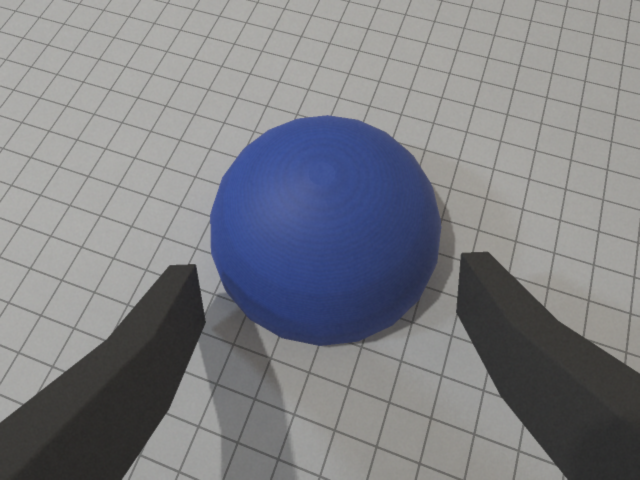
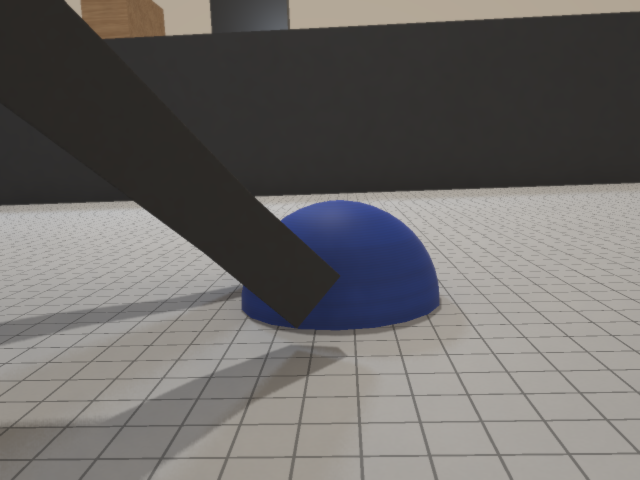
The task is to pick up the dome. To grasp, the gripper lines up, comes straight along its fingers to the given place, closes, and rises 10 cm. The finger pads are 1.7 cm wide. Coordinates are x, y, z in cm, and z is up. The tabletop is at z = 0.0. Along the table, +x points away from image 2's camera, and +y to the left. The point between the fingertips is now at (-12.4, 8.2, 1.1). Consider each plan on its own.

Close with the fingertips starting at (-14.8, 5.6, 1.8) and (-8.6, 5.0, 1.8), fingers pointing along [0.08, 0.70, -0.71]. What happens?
It slips out of the fingers as they lift.

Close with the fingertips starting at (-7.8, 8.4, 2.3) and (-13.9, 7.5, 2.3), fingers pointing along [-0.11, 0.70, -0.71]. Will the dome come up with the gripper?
No.

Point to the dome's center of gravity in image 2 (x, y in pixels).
(338, 262)

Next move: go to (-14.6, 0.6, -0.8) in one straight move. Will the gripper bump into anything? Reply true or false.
true
